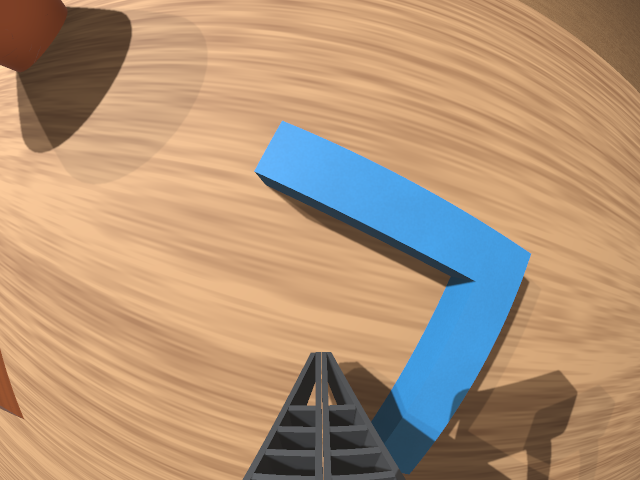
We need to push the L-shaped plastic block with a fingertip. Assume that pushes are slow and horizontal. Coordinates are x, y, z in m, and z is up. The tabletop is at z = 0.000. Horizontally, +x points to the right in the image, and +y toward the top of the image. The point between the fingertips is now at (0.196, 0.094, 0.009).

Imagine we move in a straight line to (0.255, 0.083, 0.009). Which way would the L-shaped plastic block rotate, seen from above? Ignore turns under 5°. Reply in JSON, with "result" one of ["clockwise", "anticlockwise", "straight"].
{"result": "anticlockwise"}

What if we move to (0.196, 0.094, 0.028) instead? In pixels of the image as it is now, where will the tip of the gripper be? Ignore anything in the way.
(321, 391)

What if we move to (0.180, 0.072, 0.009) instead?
(276, 419)
